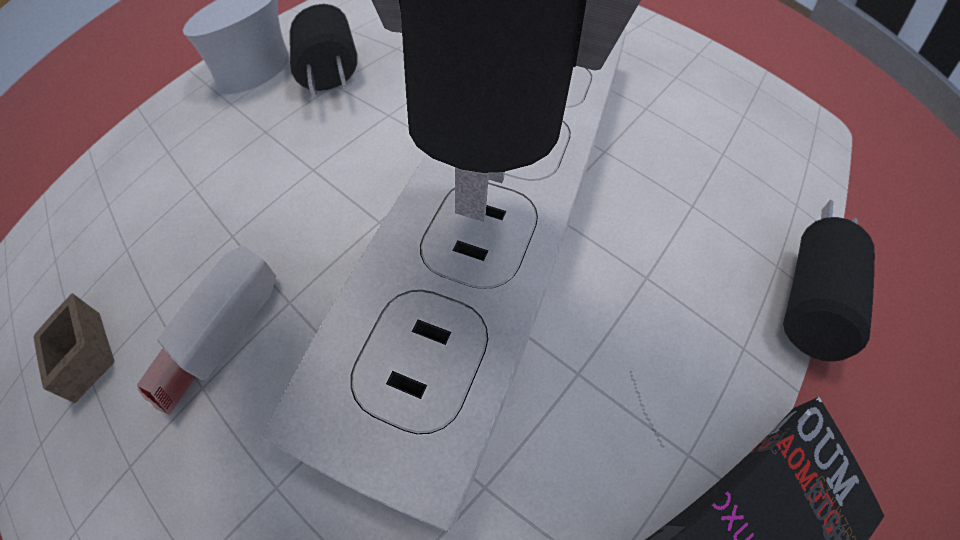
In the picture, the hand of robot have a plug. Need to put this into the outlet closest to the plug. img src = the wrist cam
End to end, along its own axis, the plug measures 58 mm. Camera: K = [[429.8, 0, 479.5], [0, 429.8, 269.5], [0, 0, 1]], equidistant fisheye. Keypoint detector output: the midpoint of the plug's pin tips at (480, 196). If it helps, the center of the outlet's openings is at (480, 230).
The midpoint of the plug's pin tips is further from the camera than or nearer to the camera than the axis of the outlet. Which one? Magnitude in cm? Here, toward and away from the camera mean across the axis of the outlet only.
0.00 cm
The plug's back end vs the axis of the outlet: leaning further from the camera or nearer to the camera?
further
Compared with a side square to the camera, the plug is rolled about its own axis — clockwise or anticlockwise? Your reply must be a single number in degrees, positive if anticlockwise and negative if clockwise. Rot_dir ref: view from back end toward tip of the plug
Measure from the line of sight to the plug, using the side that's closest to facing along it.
-17.4
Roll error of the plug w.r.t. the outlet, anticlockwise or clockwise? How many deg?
1.3° anticlockwise
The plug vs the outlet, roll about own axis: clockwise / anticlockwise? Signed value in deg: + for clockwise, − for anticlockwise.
-1.3
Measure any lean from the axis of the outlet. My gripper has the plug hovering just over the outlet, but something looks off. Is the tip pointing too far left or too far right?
Too far left.
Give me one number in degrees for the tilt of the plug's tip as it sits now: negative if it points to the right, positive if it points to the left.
+2.5°
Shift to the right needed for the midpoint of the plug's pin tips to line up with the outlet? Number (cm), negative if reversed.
0.00
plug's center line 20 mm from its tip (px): (485, 121)
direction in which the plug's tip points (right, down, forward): [-0.05, 0.59, 0.81]
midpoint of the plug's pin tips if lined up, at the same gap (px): (480, 196)
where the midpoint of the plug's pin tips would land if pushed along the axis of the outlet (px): (480, 230)
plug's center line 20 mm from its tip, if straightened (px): (480, 127)
